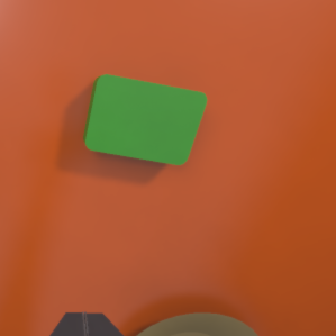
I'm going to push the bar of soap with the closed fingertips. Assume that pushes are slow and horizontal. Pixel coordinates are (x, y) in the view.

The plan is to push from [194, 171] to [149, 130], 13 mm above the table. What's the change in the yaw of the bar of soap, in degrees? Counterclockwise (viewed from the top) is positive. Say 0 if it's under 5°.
0
